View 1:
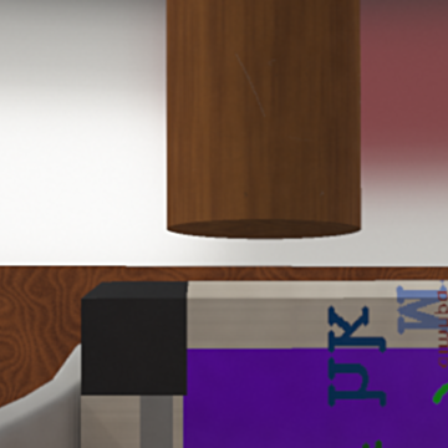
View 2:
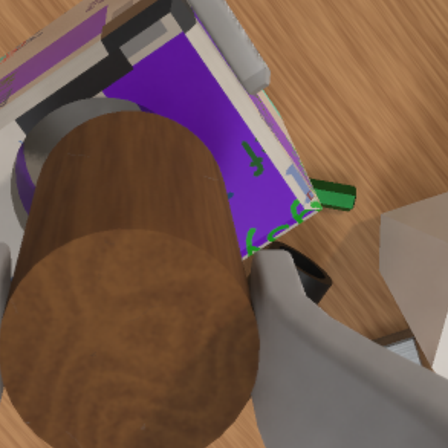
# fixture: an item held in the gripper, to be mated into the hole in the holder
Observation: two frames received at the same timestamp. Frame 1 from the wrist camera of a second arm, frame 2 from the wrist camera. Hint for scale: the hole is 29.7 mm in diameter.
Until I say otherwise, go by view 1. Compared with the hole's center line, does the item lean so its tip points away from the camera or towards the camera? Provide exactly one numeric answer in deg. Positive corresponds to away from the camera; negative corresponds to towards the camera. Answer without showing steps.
0
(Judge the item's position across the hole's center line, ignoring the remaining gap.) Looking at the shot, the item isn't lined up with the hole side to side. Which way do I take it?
Right
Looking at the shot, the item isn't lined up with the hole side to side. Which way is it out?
Left
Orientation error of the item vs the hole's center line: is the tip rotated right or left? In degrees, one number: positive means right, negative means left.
0
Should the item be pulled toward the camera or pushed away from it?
pulled
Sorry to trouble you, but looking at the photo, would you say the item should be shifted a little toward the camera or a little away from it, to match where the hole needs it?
toward
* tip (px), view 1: [263, 230]
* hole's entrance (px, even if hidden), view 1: [287, 287]
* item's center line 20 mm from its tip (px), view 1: [263, 98]
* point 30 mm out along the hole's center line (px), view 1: [287, 87]
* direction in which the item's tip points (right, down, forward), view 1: [0.00, 1.00, -0.03]
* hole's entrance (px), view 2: [103, 188]
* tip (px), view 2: [130, 204]
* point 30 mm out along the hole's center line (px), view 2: [98, 249]
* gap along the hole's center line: 0.89 cm
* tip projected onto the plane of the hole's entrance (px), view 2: [130, 188]
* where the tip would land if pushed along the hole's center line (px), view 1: [264, 288]
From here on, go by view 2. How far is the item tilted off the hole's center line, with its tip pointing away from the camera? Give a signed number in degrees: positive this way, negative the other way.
0
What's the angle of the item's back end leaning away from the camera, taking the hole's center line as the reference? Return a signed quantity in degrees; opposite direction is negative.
0
